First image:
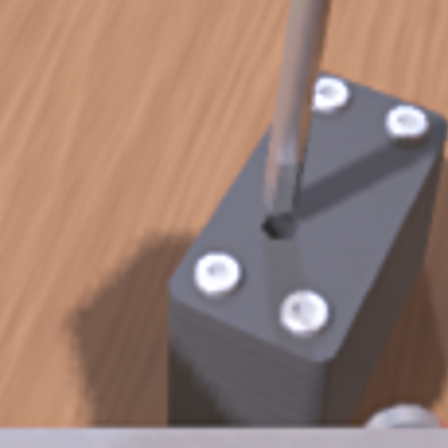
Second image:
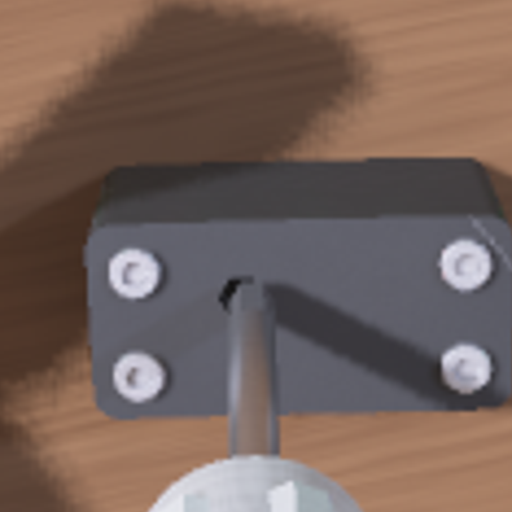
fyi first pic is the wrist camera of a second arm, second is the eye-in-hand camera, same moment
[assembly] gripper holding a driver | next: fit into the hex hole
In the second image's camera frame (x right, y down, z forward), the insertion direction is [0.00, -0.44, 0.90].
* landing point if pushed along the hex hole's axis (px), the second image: (252, 291)
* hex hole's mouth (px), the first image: (279, 226)
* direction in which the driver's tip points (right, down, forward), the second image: [-0.01, -0.48, 0.88]

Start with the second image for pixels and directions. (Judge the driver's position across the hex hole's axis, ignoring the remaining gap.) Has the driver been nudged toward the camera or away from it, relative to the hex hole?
Toward it
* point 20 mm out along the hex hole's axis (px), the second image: (240, 350)
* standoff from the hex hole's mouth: 3.6 mm
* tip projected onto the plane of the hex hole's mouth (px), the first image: (278, 218)
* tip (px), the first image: (279, 200)

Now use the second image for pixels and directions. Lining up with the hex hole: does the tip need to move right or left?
left

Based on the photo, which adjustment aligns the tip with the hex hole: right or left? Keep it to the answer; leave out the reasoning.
left
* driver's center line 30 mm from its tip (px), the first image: (305, 39)
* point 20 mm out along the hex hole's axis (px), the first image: (288, 123)

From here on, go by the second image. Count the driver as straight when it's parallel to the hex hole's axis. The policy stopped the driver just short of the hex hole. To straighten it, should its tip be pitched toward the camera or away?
Its tip should be pitched away from the camera.
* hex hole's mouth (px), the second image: (241, 297)
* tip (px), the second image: (252, 299)
